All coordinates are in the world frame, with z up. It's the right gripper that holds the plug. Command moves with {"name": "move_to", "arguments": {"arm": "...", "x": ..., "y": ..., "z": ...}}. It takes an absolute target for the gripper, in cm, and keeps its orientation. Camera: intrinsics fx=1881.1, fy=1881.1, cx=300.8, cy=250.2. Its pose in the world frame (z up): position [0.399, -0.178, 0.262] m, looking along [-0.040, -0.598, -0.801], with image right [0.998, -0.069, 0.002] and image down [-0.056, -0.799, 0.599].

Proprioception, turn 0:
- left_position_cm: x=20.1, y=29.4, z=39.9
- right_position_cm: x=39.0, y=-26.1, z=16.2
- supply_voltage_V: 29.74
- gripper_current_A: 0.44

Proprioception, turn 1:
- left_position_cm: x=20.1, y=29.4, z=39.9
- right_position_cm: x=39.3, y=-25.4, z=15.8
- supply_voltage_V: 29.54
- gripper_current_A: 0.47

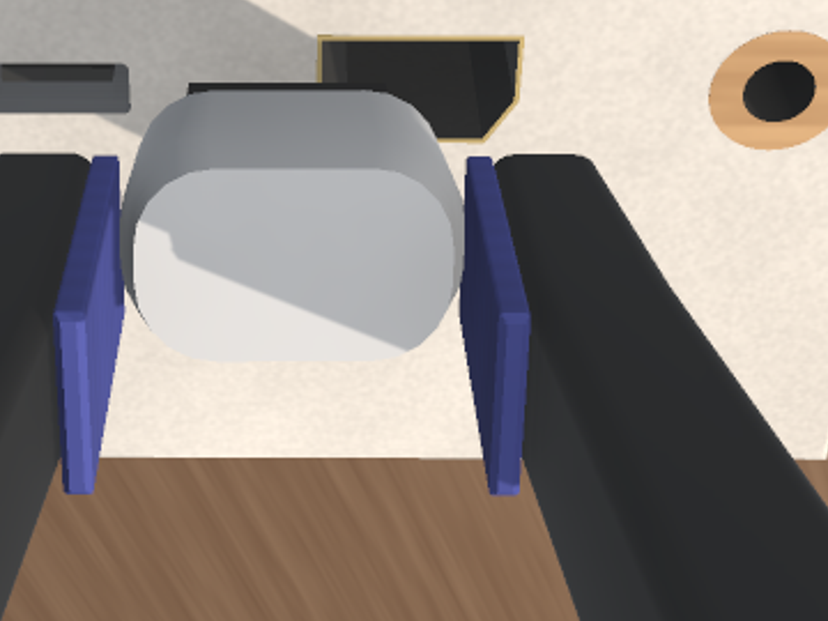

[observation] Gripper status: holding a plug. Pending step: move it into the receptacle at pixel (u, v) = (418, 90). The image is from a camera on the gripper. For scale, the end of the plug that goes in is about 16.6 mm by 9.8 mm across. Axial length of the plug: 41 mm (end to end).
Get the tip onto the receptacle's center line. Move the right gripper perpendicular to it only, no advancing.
{"name": "move_to", "arguments": {"arm": "right", "x": 40.4, "y": -25.3, "z": 15.8}}
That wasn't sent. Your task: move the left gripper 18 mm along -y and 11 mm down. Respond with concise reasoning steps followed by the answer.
Now at x=20.1, y=29.4, z=39.9
Move by x=0.0, y=-1.8, z=-1.1
x: 20.1 + 0.0 = 20.1
y: 29.4 - 1.8 = 27.6
z: 39.9 - 1.1 = 38.8
=> {"name": "move_to", "arguments": {"arm": "left", "x": 20.1, "y": 27.6, "z": 38.8}}
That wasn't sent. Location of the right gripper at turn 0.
x=39.0, y=-26.1, z=16.2
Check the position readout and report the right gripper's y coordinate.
-25.4
